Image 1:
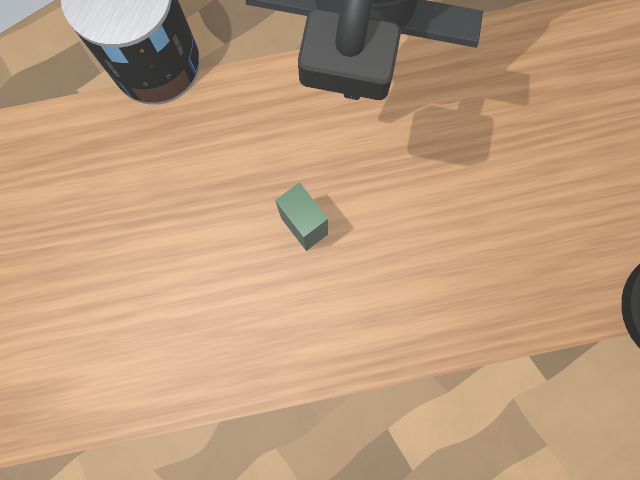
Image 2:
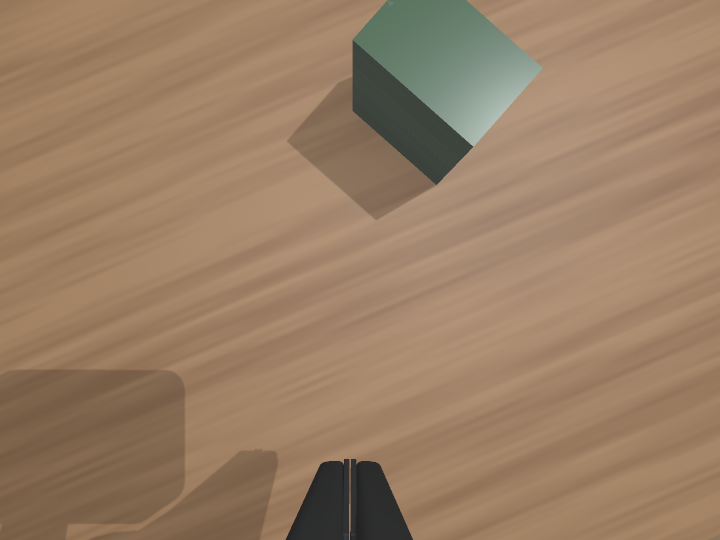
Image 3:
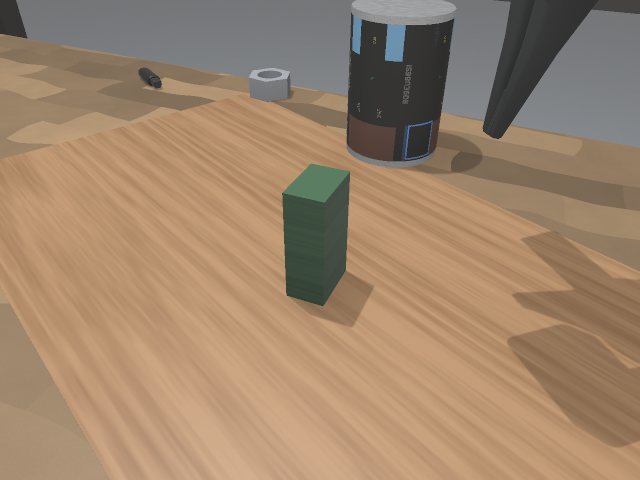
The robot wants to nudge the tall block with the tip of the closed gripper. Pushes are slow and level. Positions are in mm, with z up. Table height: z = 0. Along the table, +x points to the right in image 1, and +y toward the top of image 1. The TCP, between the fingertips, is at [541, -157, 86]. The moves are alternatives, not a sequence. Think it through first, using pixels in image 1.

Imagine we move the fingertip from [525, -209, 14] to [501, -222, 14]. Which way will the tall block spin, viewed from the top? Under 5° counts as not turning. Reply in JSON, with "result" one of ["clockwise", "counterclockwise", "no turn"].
Center of mass: [303, 218]
Path: [328, 195] to [297, 210]
Looking along the push, its line passes 11 mm right of the center of mass.
Pushing on the right turns it counterclockwise.
Answer: {"result": "counterclockwise"}

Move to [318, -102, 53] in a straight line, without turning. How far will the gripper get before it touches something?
Path of the gripper's tip: [351, 96] to [54, 44]
Height above the table: 86 mm to 53 mm
After 124 mm, a finger hits the can at [161, 16].
Answer: About 124 mm

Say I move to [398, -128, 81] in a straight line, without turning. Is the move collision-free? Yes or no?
Path of the gripper's tip: [351, 96] to [148, 61]
Height above the table: 86 mm to 81 mm
After 128 mm, a finger hits the can at [153, 28].
Answer: No

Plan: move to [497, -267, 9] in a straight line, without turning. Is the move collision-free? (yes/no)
Path of the gripper's tip: [351, 96] to [292, 269]
Height above the table: 86 mm to 9 mm
After 80 mm, a finger hits the tall block at [309, 200].
Answer: no

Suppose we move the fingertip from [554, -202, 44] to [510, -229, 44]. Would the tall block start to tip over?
Center of mass: [303, 218]
Path: [368, 175] to [308, 212]
The push is 44 mm up, and the edge of the base is 11 mm past the center of mass.
Tipping takes table friction over about 0.2, and most tables have more.
Answer: Yes.

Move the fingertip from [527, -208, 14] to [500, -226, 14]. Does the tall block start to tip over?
Center of mass: [303, 218]
Path: [330, 193] to [296, 216]
The push is 14 mm up, and the edge of the base is 11 mm past the center of mass.
Tipping takes table friction over about 0.8, and most tables have less.
Answer: No
